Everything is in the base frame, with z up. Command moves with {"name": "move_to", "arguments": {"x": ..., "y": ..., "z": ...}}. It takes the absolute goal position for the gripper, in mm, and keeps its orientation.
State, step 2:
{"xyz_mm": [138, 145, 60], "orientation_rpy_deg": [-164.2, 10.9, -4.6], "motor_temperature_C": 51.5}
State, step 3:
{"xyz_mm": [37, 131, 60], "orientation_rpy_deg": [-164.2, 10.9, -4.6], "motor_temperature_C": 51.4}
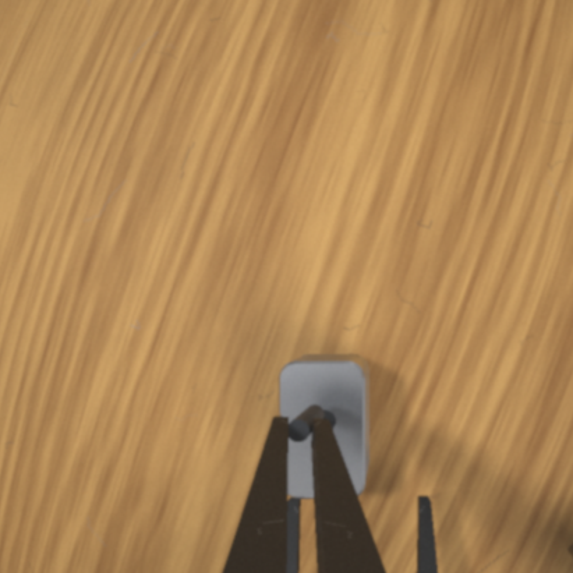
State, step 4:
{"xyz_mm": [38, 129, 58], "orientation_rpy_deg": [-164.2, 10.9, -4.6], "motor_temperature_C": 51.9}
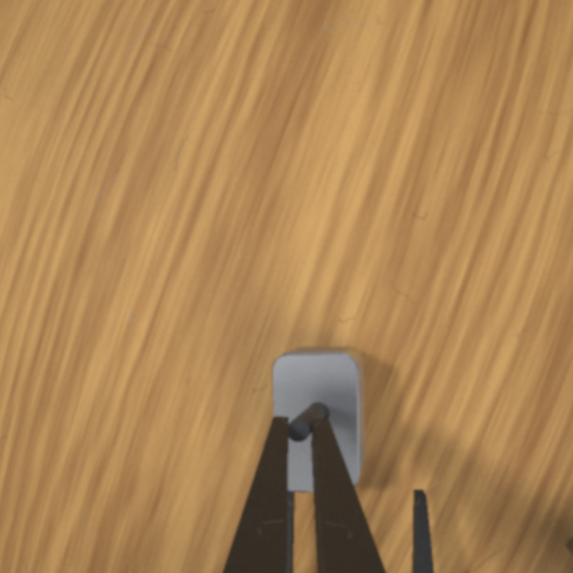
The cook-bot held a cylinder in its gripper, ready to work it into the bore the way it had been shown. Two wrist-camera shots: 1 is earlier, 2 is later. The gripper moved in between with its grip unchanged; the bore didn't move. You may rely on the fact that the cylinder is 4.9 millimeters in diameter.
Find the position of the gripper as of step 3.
[37, 131, 60]
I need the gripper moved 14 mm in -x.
{"name": "move_to", "arguments": {"x": 24, "y": 129, "z": 58}}
